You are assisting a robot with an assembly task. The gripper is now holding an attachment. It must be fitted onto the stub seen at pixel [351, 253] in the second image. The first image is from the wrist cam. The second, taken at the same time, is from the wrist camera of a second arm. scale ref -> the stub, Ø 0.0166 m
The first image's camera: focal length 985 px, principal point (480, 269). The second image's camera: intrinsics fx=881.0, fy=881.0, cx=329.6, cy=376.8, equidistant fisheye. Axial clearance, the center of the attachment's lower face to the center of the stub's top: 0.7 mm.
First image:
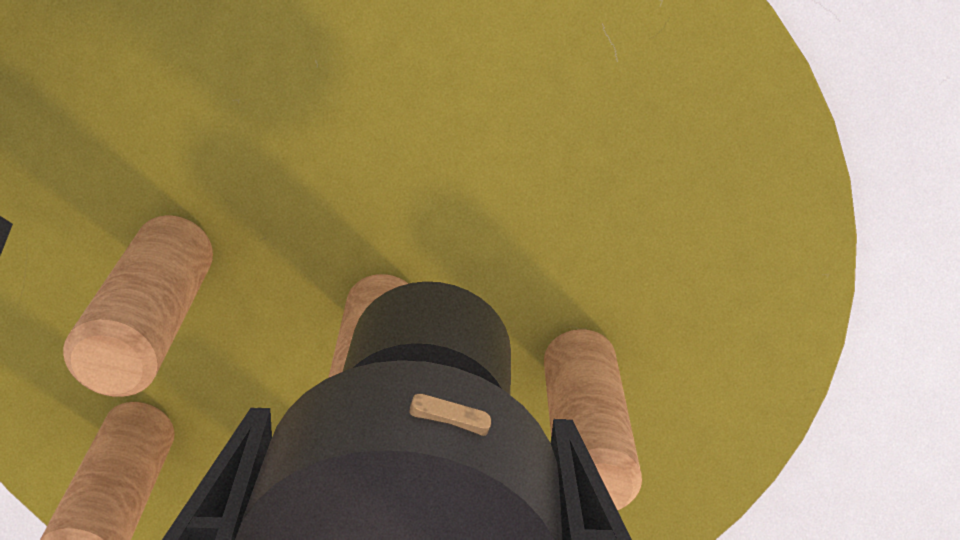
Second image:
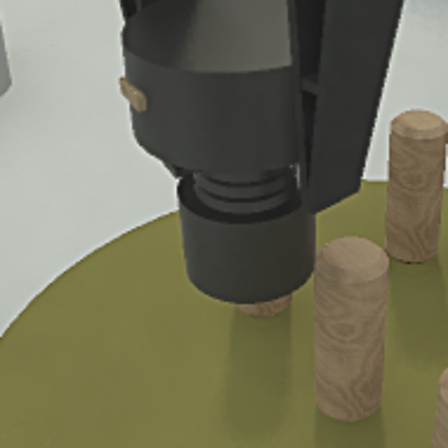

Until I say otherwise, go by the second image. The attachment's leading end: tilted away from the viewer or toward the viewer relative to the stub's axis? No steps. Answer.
Away
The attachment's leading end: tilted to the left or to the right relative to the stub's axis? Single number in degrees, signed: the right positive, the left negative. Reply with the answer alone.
-0.4
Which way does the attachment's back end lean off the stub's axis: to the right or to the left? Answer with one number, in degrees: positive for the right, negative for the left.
0.4
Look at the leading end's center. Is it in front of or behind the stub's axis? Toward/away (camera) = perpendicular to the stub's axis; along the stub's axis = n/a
In front
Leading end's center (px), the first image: (431, 350)
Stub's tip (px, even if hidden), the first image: (362, 429)
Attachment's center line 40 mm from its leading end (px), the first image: (409, 504)
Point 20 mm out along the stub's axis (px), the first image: (350, 504)
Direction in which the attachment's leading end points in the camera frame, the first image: [0.03, -0.46, 0.89]
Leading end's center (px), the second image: (250, 262)
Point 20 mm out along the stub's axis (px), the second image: (353, 173)
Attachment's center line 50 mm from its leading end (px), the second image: (239, 47)
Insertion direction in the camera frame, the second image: [0.00, 0.73, 0.68]
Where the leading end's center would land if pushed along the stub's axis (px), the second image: (250, 265)
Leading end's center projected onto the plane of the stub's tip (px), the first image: (431, 348)
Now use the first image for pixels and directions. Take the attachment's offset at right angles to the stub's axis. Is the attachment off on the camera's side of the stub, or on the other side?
the camera's side
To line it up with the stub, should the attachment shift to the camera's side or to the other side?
the other side
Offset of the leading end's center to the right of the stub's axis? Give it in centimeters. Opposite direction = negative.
1.04
